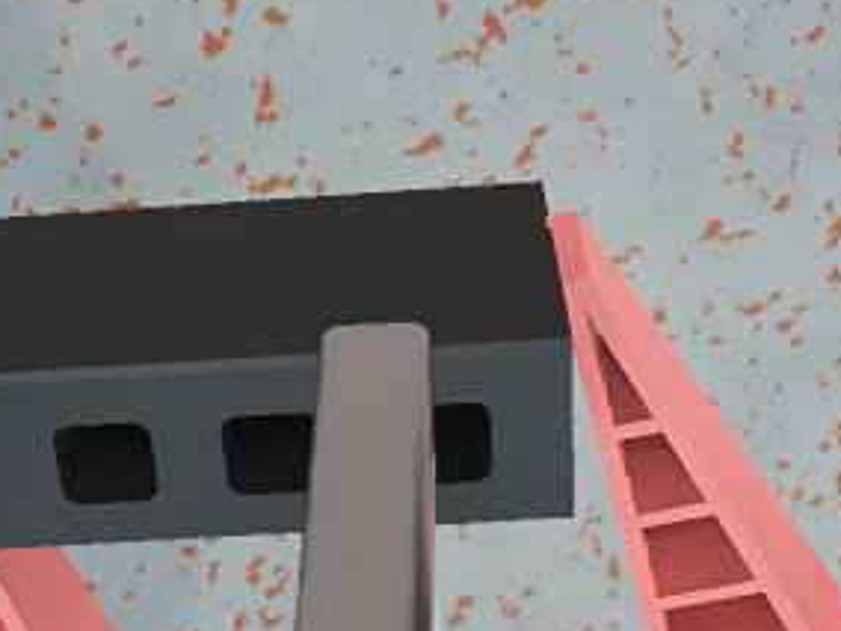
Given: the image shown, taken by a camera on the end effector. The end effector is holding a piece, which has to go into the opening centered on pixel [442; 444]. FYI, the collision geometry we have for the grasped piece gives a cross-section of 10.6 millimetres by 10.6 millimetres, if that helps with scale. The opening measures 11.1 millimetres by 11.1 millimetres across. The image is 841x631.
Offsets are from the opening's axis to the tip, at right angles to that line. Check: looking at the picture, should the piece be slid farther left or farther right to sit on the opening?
Farther right
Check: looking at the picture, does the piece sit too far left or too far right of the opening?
Too far left
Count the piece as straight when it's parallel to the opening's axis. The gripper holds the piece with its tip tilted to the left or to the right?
The tip is tilted to the right.
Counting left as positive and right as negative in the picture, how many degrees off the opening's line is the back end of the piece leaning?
2.0°
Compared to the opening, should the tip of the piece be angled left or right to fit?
Left.
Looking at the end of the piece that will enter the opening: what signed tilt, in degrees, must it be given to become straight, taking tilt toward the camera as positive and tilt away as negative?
2.7°
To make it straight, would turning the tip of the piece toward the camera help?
Yes
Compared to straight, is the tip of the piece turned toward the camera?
No
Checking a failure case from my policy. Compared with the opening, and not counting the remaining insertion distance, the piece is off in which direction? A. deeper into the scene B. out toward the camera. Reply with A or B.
B
